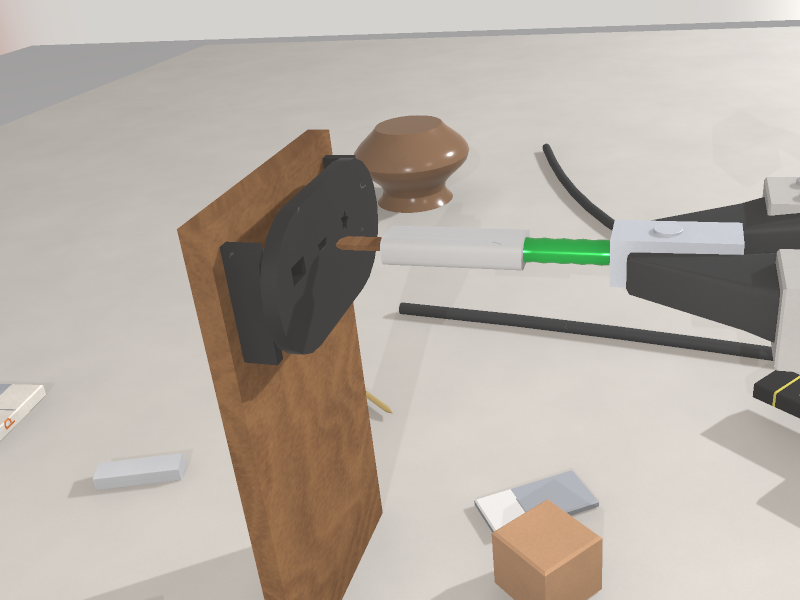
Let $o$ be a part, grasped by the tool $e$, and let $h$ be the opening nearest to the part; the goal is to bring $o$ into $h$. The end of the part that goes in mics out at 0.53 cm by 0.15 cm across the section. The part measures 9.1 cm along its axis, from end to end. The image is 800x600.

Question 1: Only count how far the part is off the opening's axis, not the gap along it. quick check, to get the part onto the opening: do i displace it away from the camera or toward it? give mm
away from the camera, 1.5 mm
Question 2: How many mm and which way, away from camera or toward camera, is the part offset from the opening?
1.5 mm toward the camera.
